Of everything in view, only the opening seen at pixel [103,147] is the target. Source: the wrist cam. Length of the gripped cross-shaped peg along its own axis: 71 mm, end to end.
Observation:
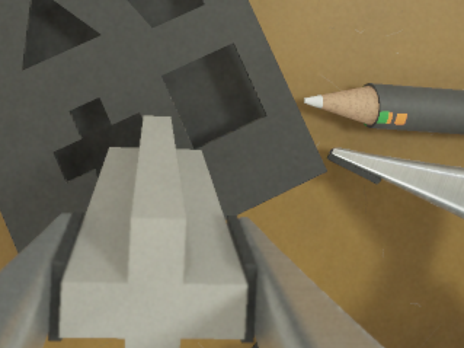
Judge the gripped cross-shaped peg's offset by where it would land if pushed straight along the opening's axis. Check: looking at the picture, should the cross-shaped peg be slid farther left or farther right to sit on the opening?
Farther left
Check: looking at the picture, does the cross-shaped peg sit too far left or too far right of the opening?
Too far right
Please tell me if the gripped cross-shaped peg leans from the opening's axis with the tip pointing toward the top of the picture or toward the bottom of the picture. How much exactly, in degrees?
up, 4°
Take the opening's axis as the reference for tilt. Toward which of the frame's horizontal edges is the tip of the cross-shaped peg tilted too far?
Toward the top edge
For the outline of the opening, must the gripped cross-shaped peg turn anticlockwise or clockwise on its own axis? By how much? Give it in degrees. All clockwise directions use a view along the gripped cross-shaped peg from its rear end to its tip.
anticlockwise, 27°
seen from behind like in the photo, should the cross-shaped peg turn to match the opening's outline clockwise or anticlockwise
anticlockwise
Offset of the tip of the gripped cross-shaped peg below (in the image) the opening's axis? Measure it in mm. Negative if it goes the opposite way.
3
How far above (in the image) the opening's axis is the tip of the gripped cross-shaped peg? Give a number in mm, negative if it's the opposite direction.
-3
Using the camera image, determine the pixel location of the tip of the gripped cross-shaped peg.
[155, 162]
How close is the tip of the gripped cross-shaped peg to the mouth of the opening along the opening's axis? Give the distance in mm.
9 mm
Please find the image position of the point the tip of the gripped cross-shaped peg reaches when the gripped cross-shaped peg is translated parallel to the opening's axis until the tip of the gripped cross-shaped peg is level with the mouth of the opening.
[155, 155]
